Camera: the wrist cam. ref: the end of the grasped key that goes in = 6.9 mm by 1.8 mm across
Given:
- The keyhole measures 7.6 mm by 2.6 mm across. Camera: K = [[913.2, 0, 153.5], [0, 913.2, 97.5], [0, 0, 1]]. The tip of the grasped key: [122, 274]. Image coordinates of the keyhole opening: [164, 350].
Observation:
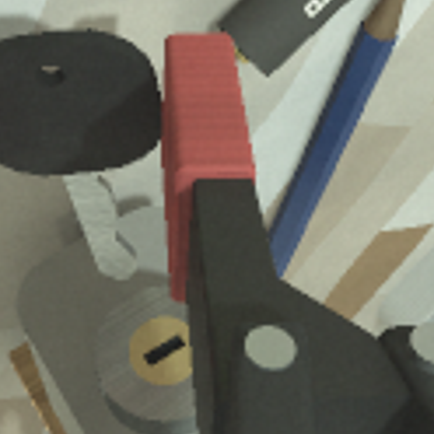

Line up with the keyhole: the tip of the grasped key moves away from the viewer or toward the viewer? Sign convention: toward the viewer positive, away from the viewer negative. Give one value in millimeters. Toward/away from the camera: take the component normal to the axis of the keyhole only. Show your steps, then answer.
Tip at [122, 274], keyhole at [164, 350]
Gap along the axis ≈ 11.1 mm
Pushed straight in, it lands at [126, 302]
Its miss has a component of 52.0 px away from the viewer
Scale that way ≈ 5.14 px/mm
Offset = 52.0 / 5.14 = 10.1 mm
So: 10.1
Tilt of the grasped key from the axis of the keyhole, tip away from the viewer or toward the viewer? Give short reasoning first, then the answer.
If it were straight, the grasped key would be seen about 28° from end-on
It's seen about 32° from end-on
Its rear end leans 32 - 28 = 4° away from the viewer, so its tip points toward the viewer
So: toward
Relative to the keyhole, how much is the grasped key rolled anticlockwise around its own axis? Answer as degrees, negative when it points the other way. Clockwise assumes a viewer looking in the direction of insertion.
-30
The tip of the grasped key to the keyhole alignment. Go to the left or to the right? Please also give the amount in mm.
right, 5.8 mm
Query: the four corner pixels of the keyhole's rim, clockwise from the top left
[142, 355], [178, 333], [186, 345], [150, 367]
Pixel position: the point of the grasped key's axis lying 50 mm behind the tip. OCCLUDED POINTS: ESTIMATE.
[56, 88]
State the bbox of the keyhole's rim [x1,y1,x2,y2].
[142, 333, 186, 367]
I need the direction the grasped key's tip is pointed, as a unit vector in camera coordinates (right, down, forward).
[0.15, 0.65, 0.75]
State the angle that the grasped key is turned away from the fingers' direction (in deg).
81°
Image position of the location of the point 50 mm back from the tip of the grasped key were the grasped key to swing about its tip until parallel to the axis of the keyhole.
[95, 98]
